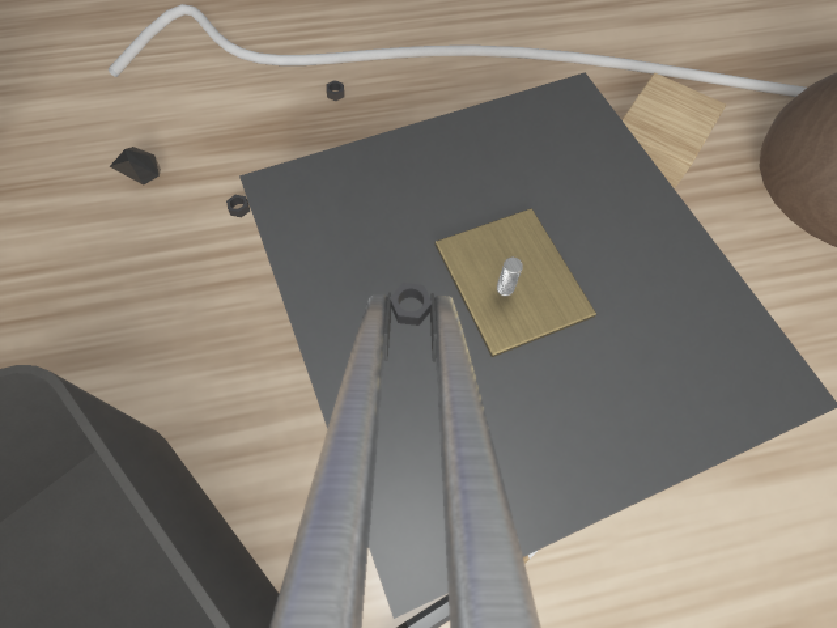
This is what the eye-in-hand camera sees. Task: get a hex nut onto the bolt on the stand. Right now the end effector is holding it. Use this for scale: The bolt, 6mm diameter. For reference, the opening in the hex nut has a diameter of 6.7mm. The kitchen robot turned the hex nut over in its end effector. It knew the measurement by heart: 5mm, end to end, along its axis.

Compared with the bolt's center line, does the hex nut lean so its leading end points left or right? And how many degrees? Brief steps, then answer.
Leading end at (410, 308)
10 mm back along its center line: (411, 291)
If it were straight, that would be at (411, 291)
The difference has a component of 0.0 px left
At about 3.98 px/mm, that's 0.0 / 3.98 = 0.0 mm
Its upper end leans asin(0.0 / 10) = 0° that way
Answer: 0 deg

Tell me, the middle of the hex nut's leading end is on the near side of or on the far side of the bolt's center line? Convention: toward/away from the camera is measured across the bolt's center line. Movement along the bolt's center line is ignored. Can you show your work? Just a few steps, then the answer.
Leading end at (410, 308), bolt at (513, 264)
Gap along the axis ≈ 14.3 mm
Pushed straight on, it lands at (410, 330)
Its miss has a component of 84.5 px to the near side
Scale that way ≈ 2.95 px/mm
Offset = 84.5 / 2.95 = 28.6 mm
Answer: Near side

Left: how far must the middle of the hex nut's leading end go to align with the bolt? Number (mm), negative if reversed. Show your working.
Leading end at (410, 308), bolt at (513, 264)
Gap along the axis ≈ 14.3 mm
Pushed straight on, it lands at (410, 330)
Its miss has a component of 87.5 px left
Scale that way ≈ 3.34 px/mm
Offset = 87.5 / 3.34 = 26.2 mm
Answer: -26.2

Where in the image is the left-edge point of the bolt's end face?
(504, 263)

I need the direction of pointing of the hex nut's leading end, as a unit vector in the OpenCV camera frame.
[-0.02, 0.43, 0.90]

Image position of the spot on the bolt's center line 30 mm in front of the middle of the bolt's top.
(534, 205)
